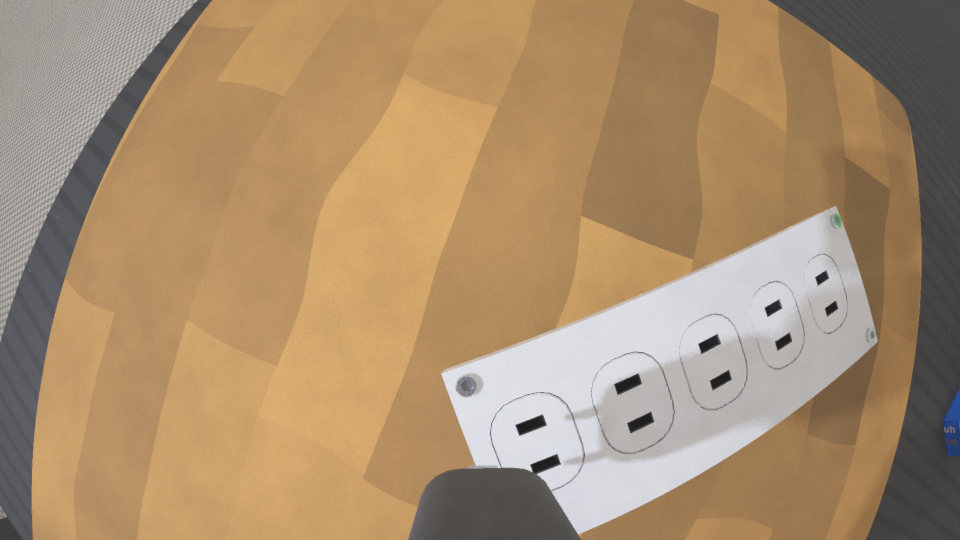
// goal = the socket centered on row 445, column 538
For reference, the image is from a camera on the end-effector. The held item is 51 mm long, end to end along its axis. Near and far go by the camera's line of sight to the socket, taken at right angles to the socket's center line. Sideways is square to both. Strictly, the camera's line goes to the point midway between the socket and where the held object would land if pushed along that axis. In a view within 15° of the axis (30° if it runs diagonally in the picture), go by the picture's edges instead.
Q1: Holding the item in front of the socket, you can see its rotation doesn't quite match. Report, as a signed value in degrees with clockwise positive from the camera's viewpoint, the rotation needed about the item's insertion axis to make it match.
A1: -19 degrees
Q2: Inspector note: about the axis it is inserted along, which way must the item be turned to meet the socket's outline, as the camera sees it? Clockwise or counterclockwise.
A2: counterclockwise
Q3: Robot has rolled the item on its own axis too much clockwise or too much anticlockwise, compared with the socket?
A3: clockwise
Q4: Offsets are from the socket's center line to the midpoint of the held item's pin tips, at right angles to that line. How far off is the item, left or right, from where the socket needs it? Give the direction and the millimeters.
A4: 17.5 mm left
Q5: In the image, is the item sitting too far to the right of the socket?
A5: No
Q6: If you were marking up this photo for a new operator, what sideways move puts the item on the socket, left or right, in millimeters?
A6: Right, 17.5 mm
